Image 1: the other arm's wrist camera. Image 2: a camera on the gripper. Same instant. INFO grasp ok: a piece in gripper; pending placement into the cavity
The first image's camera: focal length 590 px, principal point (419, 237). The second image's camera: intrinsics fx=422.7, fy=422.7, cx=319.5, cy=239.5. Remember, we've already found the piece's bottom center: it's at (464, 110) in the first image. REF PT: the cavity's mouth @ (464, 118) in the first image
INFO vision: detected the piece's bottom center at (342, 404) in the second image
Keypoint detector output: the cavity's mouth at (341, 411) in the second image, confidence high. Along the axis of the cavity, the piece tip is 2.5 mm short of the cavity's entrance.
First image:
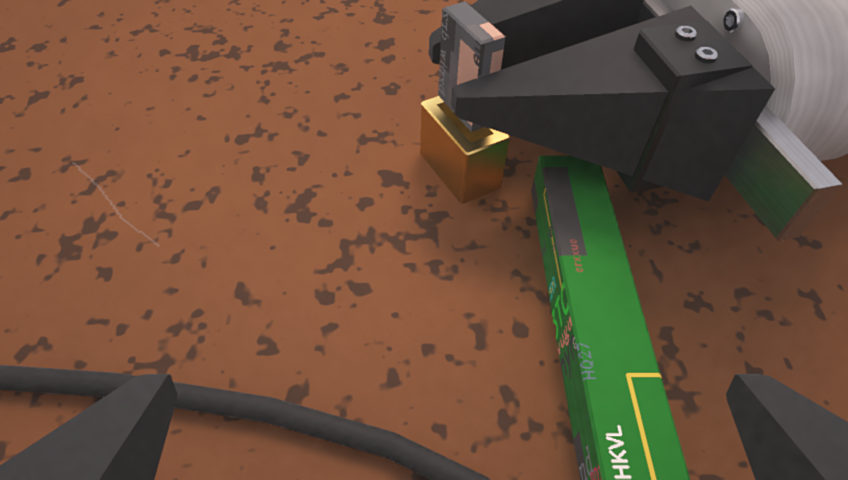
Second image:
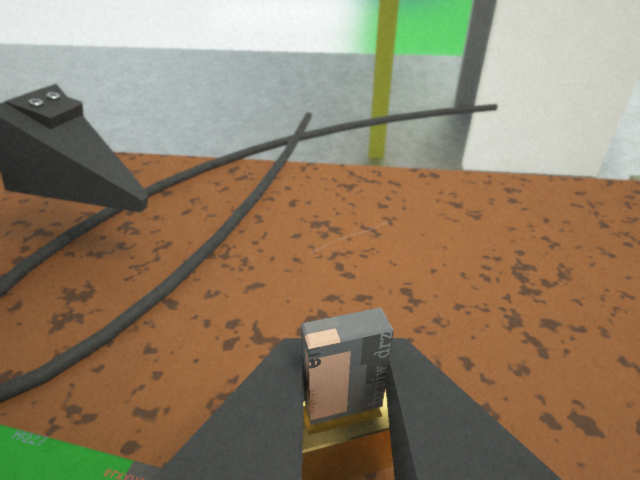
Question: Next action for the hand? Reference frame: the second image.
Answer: It's lined up and straight, so guide it straight in.
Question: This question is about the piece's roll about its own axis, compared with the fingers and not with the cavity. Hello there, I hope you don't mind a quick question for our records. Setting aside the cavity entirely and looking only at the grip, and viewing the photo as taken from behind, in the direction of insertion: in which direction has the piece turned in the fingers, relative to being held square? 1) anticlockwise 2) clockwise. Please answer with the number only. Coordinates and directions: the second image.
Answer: 1
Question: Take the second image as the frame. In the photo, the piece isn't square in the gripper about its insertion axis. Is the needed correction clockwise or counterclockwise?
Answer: Clockwise
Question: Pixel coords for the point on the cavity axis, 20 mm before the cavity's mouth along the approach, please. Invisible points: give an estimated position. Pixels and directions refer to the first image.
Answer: (471, 52)
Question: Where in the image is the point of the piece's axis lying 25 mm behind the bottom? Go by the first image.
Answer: (472, 22)
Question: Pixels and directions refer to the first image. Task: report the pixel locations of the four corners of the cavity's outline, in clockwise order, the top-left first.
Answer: (436, 104), (459, 96), (494, 133), (470, 142)
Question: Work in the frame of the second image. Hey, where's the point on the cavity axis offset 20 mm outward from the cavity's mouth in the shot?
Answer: (344, 354)
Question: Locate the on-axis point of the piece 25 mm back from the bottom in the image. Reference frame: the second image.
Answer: (346, 327)
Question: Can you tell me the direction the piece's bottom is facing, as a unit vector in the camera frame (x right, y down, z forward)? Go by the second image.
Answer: [0.00, 0.81, 0.58]
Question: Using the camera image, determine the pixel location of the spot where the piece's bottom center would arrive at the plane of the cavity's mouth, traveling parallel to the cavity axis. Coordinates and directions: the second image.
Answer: (342, 410)
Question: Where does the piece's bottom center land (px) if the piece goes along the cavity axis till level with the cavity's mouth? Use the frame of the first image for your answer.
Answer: (463, 118)
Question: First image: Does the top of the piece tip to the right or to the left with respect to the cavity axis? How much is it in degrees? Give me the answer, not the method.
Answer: 0°
